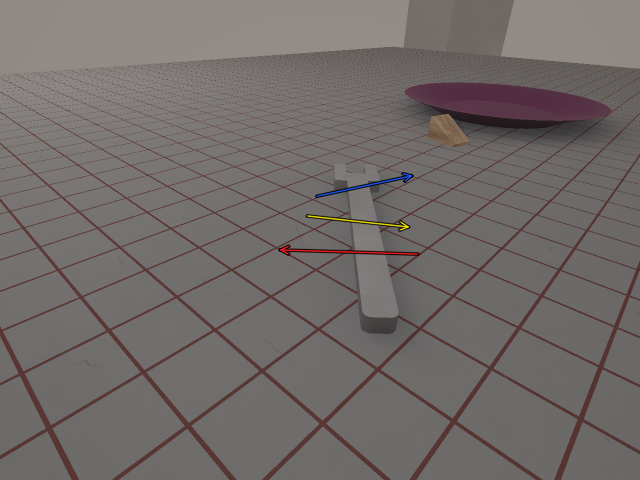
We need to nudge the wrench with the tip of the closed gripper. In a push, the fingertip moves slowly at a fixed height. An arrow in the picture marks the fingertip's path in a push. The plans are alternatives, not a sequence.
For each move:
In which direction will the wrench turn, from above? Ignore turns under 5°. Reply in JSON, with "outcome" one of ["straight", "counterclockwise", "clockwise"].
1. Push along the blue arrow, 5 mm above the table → {"outcome": "clockwise"}
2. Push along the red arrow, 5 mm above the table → {"outcome": "clockwise"}
